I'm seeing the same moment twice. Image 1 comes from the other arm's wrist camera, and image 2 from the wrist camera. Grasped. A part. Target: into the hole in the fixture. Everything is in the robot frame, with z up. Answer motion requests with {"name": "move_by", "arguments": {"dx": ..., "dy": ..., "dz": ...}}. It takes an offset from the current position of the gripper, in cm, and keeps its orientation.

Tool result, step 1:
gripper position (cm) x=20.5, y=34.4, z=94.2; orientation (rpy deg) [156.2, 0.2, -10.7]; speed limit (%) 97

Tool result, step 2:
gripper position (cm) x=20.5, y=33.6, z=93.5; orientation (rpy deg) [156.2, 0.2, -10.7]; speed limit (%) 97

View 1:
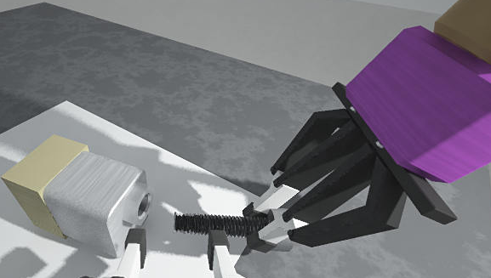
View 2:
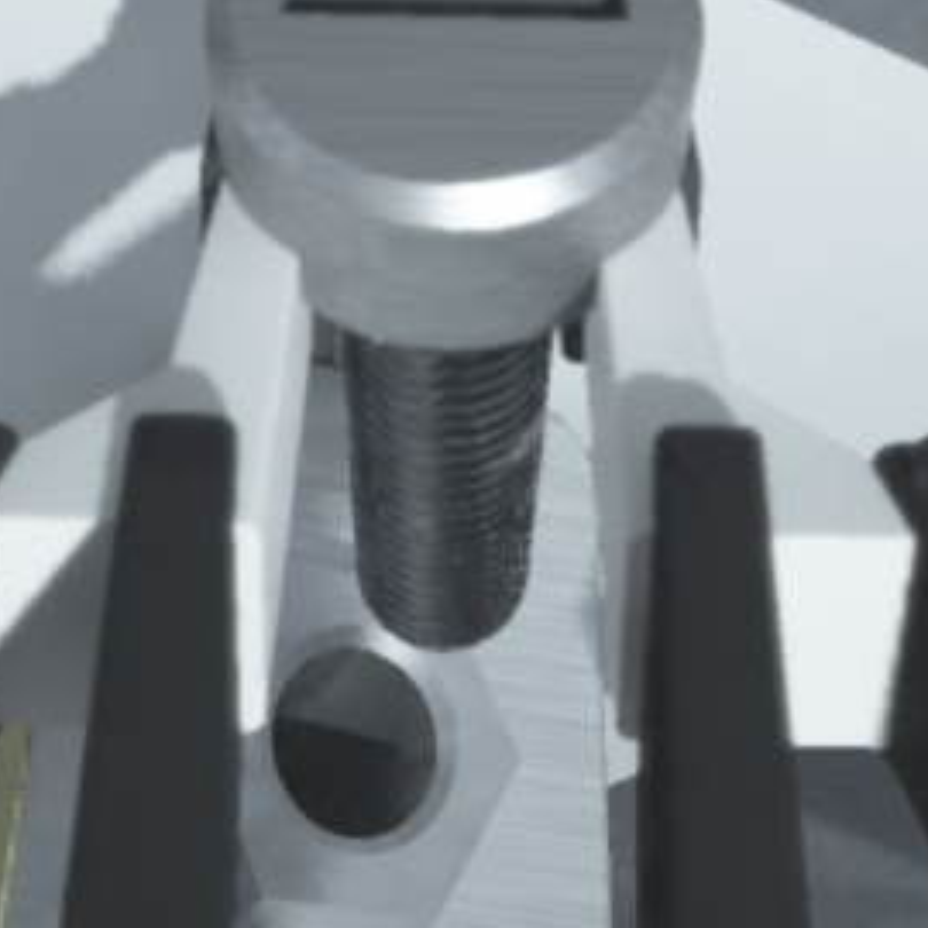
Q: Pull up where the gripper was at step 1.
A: x=20.5, y=34.4, z=94.2

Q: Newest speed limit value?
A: 97%

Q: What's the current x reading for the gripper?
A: 20.5 cm

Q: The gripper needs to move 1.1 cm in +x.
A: {"name": "move_by", "arguments": {"dx": 1.1, "dy": 0.0, "dz": 0.0}}
